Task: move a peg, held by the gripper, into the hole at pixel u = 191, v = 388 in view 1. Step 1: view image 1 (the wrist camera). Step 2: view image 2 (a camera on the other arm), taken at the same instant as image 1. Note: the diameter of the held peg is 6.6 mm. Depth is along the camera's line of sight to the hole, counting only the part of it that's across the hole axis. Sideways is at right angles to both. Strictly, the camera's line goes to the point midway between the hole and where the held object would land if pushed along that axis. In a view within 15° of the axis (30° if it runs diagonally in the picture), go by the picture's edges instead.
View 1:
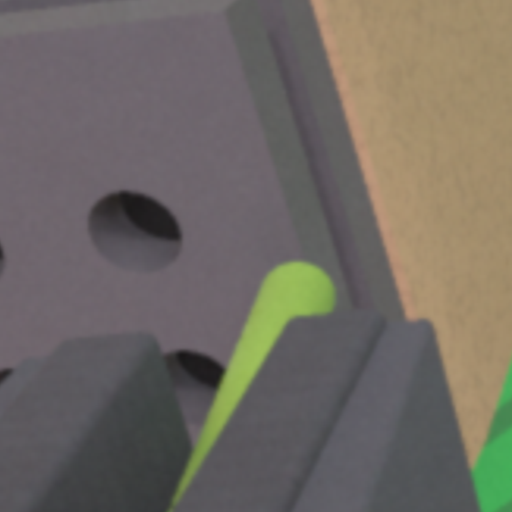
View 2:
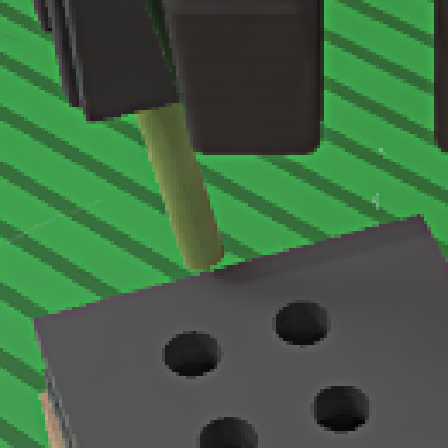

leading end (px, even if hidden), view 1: (298, 293)
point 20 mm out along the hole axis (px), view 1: (106, 505)
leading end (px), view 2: (205, 259)
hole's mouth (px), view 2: (302, 323)
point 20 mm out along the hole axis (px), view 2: (298, 232)
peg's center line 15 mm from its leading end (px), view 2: (180, 179)
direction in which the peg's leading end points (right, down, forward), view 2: [0.19, 0.72, 0.67]
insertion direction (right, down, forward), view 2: [0.00, 0.59, 0.81]
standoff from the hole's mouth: 2.9 mm
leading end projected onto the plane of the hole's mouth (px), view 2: (206, 272)
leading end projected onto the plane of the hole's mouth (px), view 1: (308, 279)

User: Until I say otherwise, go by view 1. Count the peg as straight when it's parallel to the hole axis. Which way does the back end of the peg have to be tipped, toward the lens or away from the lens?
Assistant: Away from the lens

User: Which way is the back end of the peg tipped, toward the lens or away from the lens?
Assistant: Toward the lens

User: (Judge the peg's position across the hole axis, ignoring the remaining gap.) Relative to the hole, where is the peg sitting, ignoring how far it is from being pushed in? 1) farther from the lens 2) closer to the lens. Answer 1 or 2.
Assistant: 2

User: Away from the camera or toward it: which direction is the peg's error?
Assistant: Toward the camera.

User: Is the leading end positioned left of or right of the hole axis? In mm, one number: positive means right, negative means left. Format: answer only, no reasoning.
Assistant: 3.0

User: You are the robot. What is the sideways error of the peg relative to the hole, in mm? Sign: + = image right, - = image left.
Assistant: +3.0 mm
